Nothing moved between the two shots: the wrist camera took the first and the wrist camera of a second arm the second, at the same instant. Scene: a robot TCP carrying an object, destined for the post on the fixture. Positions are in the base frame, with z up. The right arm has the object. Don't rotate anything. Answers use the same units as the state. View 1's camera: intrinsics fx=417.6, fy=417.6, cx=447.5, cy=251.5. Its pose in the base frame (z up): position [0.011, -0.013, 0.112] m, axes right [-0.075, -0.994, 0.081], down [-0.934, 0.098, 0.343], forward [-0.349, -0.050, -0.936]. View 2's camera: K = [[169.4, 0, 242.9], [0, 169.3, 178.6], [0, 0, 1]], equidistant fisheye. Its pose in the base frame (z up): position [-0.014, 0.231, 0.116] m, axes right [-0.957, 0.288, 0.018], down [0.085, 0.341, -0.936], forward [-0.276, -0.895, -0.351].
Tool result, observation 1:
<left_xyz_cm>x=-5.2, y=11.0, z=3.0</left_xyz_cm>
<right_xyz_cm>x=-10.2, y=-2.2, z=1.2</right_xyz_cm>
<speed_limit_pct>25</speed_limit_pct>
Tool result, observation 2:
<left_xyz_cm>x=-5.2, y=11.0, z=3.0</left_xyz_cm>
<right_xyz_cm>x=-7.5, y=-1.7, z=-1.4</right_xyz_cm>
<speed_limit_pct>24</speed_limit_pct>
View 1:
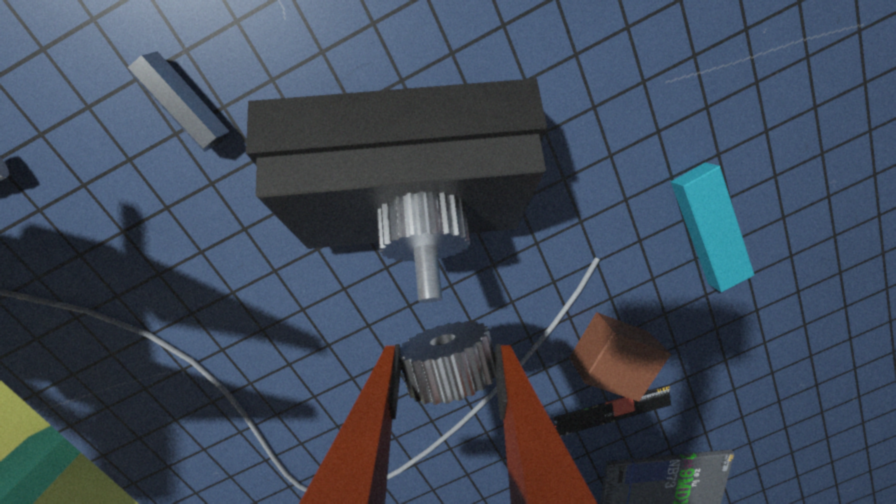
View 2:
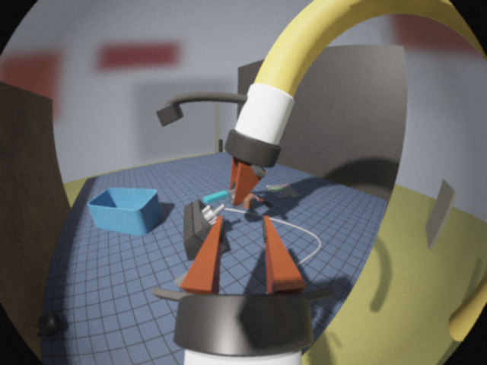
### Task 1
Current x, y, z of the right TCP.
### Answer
x=-7.5, y=-1.7, z=-1.4

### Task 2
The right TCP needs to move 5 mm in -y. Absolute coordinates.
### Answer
x=-7.5, y=-2.2, z=-1.4

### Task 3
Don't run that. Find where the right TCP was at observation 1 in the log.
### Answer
x=-10.2, y=-2.2, z=1.2
